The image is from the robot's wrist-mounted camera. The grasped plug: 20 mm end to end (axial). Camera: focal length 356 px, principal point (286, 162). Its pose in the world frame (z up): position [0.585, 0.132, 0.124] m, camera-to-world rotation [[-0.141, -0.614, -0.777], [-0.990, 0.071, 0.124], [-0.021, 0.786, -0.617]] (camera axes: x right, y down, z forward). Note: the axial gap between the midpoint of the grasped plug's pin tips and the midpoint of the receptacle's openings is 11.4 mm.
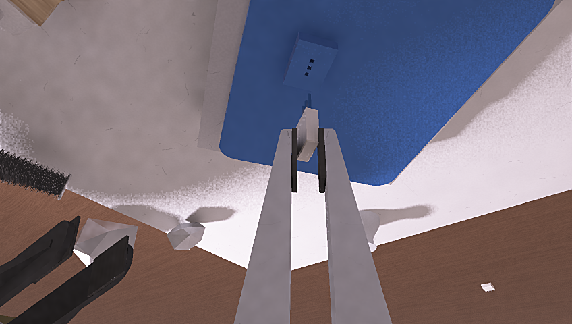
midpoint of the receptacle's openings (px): (309, 67)
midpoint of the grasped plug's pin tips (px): (306, 100)
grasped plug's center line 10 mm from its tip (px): (306, 125)
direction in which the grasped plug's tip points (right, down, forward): [0.02, -0.79, 0.62]
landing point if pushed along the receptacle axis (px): (305, 76)
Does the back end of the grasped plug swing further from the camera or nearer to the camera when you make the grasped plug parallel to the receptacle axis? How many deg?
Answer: 0.0 degrees
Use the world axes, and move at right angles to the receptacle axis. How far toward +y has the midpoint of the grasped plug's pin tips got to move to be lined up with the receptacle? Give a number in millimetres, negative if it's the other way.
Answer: -1.4
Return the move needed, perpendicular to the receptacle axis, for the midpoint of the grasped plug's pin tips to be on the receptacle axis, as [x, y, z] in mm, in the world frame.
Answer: [3.0, -1.4, 0.0]
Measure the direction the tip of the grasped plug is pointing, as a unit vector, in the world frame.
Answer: [0.00, 0.00, -1.00]
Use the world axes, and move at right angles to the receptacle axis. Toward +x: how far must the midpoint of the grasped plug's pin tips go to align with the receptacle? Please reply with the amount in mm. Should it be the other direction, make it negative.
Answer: +3.0
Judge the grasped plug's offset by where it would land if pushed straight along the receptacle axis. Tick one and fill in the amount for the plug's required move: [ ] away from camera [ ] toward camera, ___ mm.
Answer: Toward camera, 3.1 mm
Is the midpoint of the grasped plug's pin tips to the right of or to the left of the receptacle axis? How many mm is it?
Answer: 1.2 mm left
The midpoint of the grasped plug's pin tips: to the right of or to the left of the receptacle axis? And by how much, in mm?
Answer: 1.2 mm left
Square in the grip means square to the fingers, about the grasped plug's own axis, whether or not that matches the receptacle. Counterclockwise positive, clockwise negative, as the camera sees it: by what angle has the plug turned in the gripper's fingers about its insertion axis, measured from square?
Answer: -19.1°
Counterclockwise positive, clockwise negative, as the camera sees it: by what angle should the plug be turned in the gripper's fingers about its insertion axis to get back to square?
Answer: 19.1°
